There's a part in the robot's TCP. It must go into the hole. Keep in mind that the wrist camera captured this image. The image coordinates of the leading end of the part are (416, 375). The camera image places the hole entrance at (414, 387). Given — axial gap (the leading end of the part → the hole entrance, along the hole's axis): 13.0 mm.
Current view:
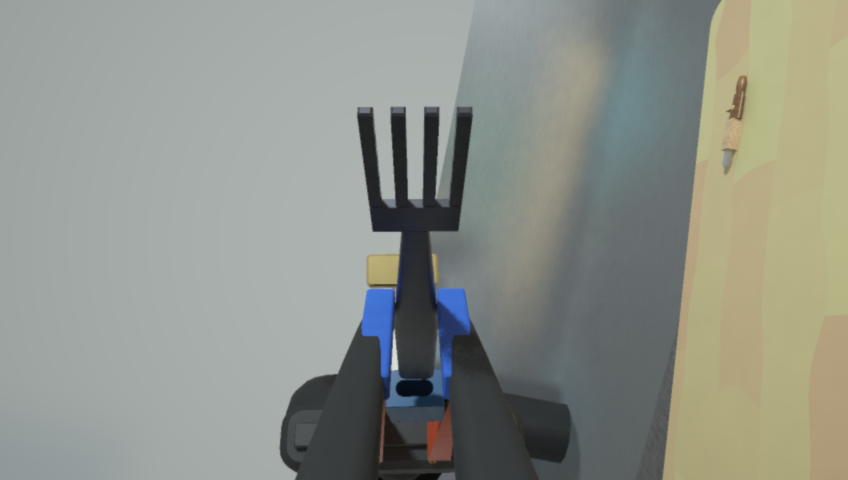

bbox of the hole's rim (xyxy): [395, 379, 433, 396]
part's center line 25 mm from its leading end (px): (416, 355)
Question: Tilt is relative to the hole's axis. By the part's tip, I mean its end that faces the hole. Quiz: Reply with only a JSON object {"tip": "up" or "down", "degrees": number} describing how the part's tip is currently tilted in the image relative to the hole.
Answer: {"tip": "down", "degrees": 3.0}
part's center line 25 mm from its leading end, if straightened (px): (413, 359)
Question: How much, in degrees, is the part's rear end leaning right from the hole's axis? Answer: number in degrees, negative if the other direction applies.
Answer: 1.9
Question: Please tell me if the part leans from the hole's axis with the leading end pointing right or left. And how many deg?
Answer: 1.9 degrees left
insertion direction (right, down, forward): [0.02, 0.43, 0.90]
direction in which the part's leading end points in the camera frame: [-0.01, 0.48, 0.88]
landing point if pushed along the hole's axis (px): (417, 382)
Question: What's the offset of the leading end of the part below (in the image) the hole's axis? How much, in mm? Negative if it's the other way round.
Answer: -2
